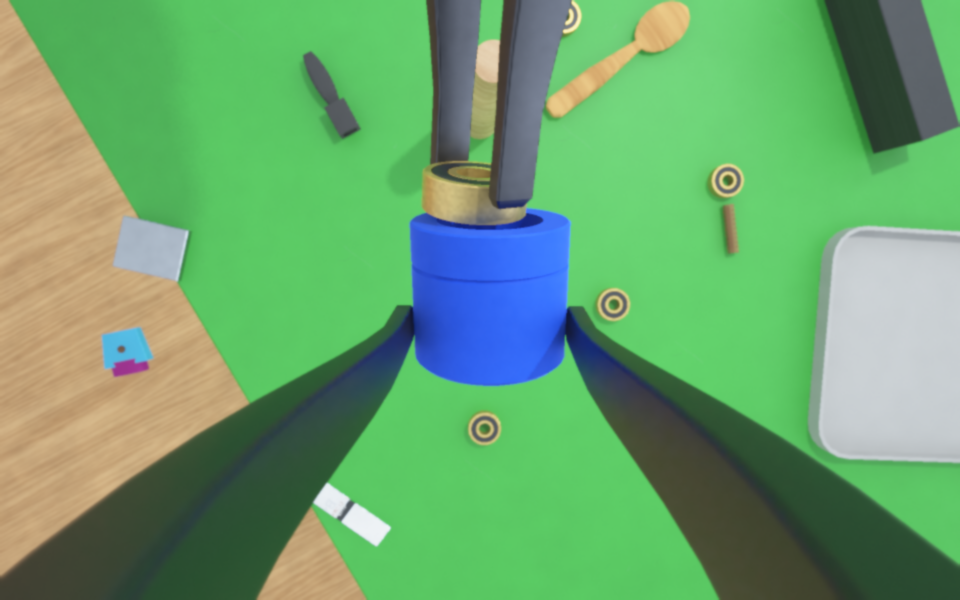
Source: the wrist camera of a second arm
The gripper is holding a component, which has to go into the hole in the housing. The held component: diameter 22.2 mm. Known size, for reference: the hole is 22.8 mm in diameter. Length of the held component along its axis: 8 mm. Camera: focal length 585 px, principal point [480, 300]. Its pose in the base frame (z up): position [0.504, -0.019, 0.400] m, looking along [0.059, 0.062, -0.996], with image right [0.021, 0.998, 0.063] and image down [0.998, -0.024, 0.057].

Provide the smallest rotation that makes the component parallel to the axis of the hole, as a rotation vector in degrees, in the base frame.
[1, -7, 4]

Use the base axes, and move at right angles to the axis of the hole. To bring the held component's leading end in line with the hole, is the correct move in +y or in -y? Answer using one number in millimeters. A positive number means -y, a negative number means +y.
-3.3

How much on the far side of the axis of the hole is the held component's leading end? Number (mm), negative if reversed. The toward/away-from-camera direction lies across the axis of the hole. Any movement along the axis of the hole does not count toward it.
0.9
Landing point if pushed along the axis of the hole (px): [473, 218]

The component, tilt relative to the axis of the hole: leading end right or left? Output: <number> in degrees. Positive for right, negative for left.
-5

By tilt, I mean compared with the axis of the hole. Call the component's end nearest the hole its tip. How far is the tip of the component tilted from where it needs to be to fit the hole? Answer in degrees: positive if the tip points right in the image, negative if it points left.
-5°
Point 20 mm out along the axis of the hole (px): [490, 120]

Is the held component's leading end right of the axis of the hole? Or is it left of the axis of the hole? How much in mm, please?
Left, 3.4 mm

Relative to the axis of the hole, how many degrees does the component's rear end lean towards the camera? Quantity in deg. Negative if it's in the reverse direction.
7
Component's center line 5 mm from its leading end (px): [475, 185]
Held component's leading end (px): [473, 208]
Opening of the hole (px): [489, 219]

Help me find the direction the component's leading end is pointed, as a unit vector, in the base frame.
[0.92, -0.07, -0.38]

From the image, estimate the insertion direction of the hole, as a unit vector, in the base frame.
[0.97, 0.00, -0.26]
